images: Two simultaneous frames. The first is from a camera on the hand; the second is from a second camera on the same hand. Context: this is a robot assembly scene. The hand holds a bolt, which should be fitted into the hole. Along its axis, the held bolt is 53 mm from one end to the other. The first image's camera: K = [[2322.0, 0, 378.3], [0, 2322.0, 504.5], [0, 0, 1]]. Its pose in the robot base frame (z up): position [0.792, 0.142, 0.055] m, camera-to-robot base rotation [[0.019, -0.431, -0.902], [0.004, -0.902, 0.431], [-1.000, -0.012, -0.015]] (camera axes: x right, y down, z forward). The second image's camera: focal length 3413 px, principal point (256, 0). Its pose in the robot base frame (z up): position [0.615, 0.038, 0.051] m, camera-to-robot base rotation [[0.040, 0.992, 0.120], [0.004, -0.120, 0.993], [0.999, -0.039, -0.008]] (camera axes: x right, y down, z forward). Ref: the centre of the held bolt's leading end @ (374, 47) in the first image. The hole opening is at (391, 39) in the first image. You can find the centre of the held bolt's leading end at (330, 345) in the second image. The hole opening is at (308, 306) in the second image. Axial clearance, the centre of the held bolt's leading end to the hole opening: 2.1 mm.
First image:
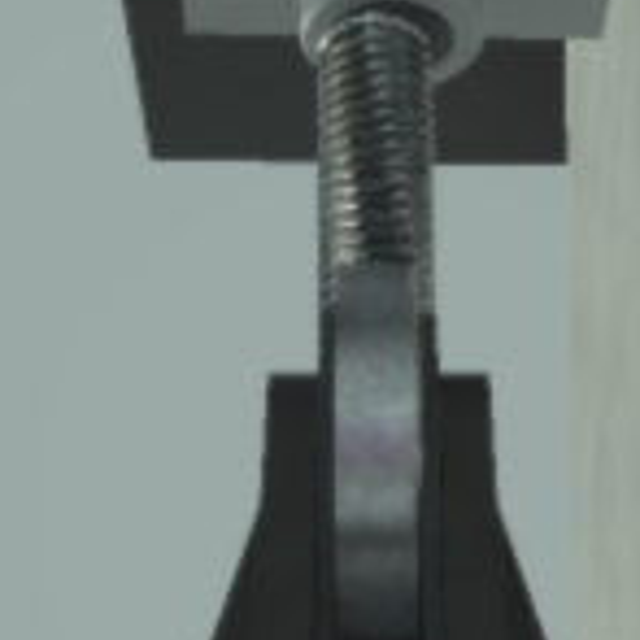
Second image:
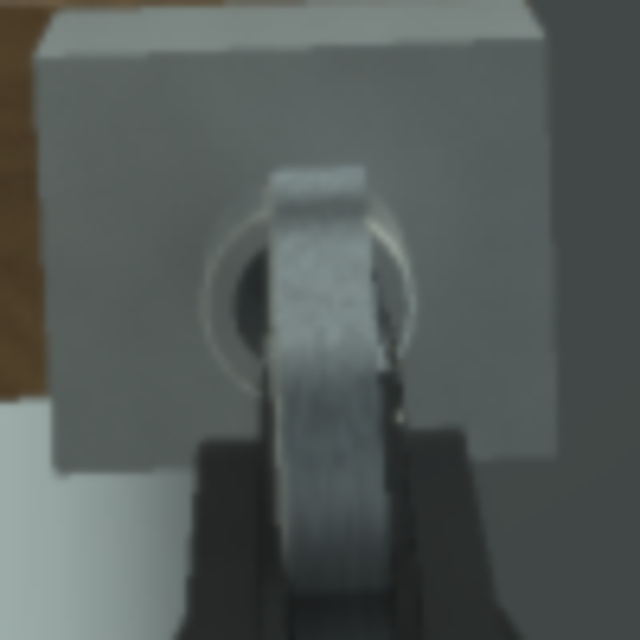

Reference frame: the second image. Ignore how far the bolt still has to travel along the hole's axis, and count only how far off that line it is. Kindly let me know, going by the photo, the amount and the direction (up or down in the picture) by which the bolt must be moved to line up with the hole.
Up, 2.0 mm
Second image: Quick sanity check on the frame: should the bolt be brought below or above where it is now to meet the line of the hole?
Above
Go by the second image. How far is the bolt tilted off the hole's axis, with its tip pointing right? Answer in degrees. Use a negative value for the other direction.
1
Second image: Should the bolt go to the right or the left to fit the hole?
It should go to the left.
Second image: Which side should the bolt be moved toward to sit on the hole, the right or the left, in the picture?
left
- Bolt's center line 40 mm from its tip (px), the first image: (378, 578)
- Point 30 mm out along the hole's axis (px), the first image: (390, 416)
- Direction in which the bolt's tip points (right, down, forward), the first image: [-0.01, -0.91, 0.42]
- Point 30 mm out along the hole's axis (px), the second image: (314, 427)
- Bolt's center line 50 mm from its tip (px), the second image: (336, 573)
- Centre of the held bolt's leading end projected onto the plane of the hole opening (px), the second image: (329, 338)
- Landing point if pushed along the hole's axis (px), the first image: (374, 22)
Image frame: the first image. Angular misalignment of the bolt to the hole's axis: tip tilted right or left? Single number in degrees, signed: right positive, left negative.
-1
